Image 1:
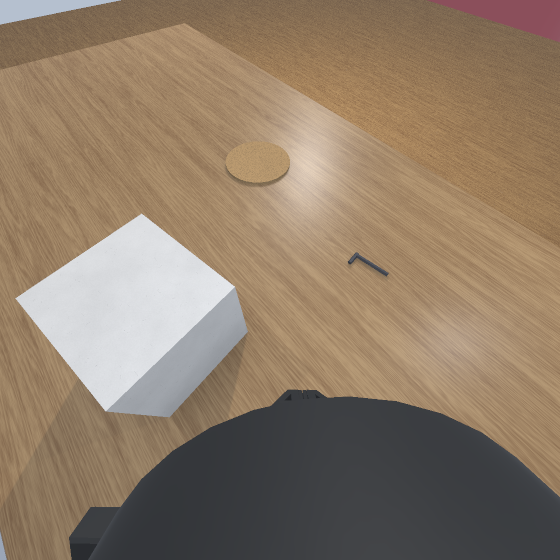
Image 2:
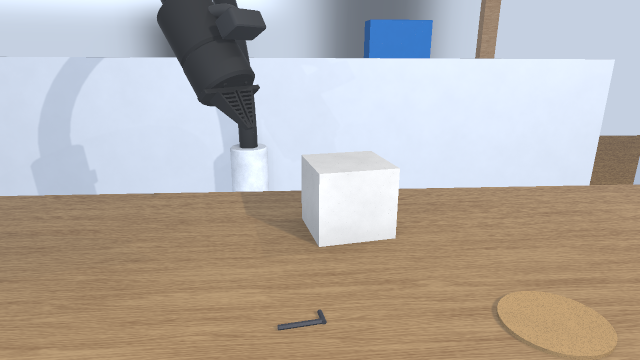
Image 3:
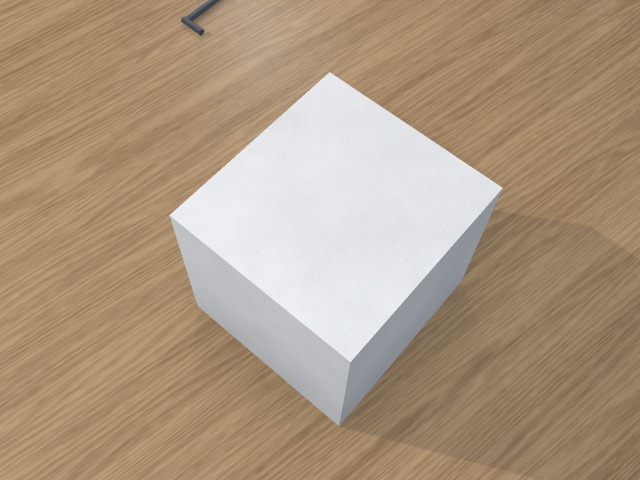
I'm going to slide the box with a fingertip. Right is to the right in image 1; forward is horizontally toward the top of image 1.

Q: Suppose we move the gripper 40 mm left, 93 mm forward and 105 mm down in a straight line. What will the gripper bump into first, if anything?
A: The box
